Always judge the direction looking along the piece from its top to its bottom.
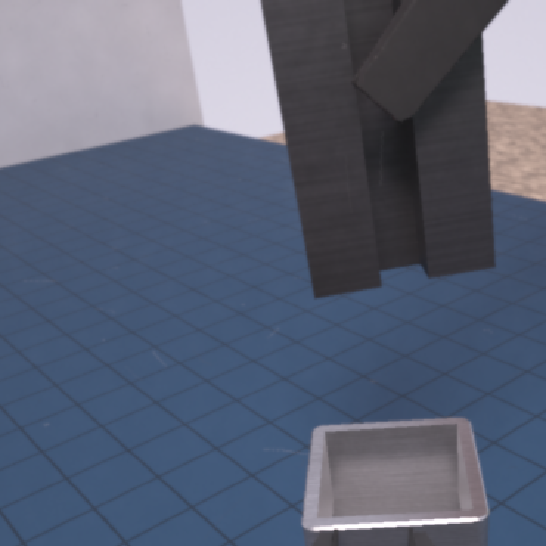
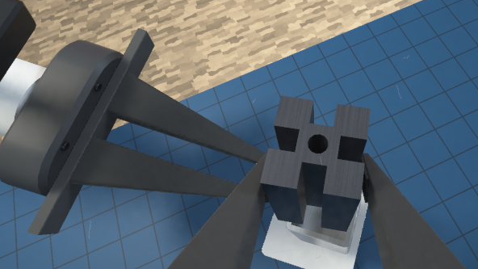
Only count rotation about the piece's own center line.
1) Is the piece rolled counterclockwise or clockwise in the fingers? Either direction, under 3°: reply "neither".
clockwise
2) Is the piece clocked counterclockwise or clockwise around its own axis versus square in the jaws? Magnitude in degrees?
9.4° clockwise
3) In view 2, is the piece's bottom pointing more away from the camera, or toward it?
away
